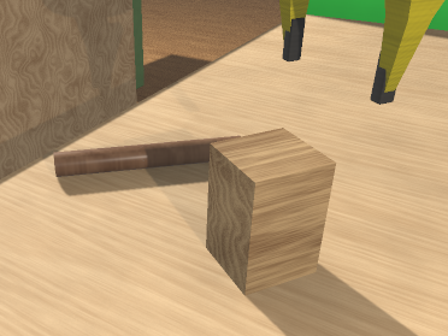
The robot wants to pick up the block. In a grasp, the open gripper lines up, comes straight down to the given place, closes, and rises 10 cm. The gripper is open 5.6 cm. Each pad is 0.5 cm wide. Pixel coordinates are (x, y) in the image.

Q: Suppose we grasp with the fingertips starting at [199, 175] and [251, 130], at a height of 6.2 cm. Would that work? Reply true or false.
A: false
